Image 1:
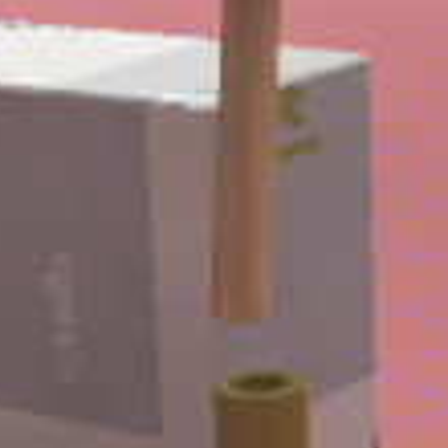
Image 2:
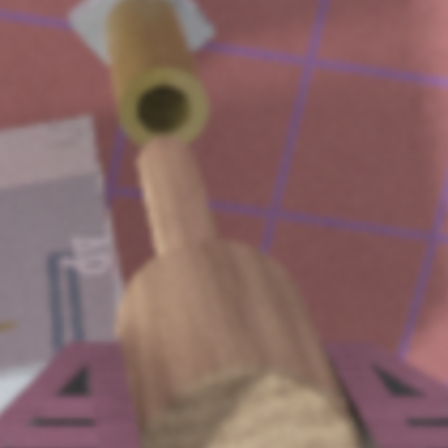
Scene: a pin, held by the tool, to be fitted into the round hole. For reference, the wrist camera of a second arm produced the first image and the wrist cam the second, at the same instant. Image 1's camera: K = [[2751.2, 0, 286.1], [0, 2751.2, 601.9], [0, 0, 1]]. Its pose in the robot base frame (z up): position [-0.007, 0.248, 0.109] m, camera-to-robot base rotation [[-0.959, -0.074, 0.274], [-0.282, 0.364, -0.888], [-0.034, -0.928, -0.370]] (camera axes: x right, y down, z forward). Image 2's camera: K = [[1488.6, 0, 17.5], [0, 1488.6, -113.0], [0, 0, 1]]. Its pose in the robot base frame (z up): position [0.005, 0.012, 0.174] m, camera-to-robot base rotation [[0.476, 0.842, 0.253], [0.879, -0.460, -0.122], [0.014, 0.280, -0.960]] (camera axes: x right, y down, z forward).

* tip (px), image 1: [238, 315]
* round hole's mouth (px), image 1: [260, 383]
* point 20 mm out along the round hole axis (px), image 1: [252, 187]
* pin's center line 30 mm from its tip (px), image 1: [251, 19]
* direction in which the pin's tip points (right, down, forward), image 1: [-0.05, 0.90, 0.43]
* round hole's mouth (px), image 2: [163, 109]
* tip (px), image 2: [166, 162]
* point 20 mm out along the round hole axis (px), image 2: [186, 198]
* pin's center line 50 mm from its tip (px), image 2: [235, 418]
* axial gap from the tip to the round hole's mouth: 6.4 mm
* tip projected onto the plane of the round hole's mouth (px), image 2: [160, 135]
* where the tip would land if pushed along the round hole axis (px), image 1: [241, 377]

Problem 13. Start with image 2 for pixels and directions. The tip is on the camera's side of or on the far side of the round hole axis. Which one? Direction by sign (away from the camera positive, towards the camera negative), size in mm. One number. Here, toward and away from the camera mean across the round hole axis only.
2.9

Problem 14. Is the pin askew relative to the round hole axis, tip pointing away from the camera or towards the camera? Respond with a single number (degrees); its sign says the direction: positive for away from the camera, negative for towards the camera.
5.8

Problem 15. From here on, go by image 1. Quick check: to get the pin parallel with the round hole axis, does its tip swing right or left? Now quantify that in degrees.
right, 4.6 degrees
